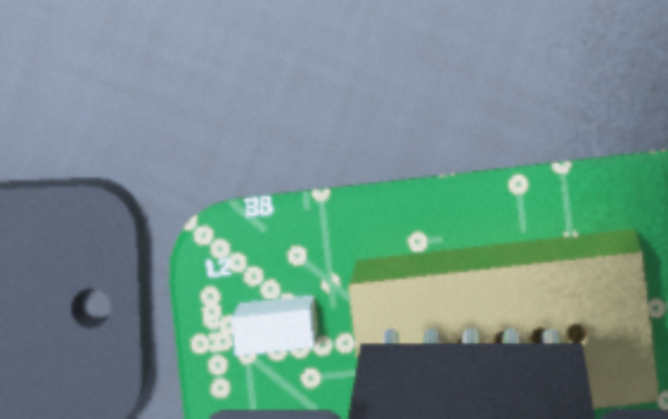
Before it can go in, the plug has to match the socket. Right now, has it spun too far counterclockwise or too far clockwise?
clockwise
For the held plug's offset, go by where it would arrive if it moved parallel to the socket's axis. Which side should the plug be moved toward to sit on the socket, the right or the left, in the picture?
right
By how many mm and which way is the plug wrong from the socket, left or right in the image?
2.9 mm left
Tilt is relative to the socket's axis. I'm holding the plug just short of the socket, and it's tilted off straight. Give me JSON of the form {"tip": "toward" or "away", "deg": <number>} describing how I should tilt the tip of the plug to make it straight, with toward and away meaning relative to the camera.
{"tip": "away", "deg": 2}
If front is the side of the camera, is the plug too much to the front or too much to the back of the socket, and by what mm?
Too much to the front, 4.8 mm.
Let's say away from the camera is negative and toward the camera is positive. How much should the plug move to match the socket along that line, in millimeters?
-4.8 mm
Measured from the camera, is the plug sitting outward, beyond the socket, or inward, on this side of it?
Inward
